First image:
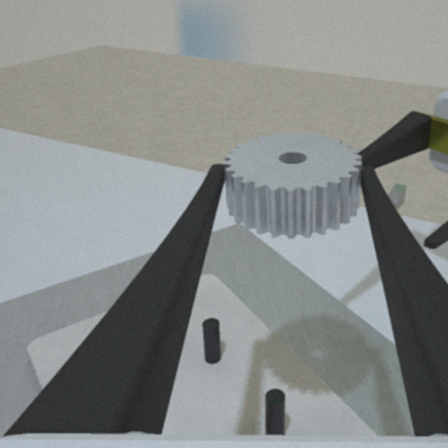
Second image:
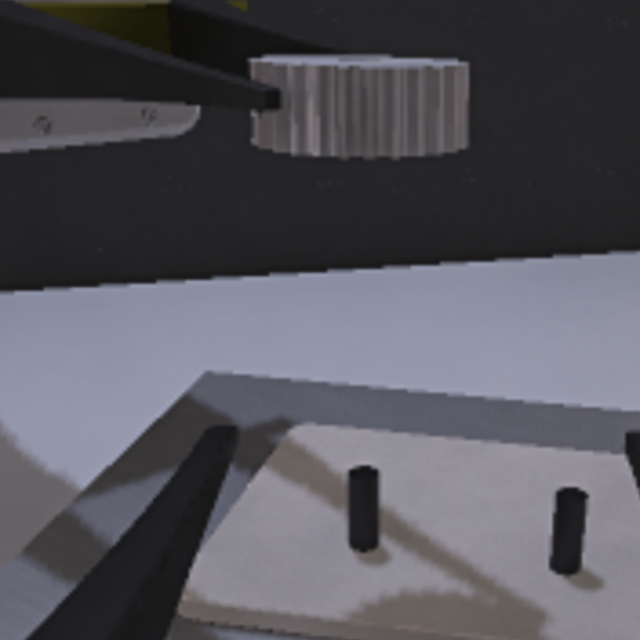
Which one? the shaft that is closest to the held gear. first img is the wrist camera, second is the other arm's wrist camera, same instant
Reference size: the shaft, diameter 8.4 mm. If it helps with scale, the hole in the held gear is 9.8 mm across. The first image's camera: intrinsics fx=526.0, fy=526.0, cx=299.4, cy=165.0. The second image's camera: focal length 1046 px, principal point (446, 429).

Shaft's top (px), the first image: (275, 396)
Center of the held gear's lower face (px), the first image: (293, 201)
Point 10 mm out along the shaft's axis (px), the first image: (275, 378)
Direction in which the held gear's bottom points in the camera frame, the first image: [0.01, 0.90, 0.44]
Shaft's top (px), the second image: (363, 472)
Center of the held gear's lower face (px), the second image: (360, 143)
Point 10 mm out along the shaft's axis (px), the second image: (363, 438)
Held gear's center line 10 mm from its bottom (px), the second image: (360, 96)
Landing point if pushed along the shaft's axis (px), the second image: (361, 489)
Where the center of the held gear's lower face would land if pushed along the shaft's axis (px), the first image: (290, 383)
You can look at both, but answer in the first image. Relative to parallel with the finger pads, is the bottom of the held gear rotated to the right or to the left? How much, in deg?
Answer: Right, 1°
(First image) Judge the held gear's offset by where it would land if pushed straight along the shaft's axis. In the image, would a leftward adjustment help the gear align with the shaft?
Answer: Yes
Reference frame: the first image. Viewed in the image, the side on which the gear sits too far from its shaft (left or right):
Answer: Right
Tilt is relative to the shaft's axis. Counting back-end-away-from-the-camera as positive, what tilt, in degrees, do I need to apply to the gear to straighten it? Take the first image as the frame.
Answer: 2 degrees
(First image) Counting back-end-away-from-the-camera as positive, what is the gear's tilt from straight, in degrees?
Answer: -2 degrees
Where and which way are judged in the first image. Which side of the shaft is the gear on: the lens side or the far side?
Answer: the far side
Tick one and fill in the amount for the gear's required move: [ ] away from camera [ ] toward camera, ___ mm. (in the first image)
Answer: Toward camera, 6.5 mm
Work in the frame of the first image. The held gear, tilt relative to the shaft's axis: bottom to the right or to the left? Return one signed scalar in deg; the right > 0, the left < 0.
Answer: 1
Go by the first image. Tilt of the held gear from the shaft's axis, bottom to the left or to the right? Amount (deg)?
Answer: Right, 1°
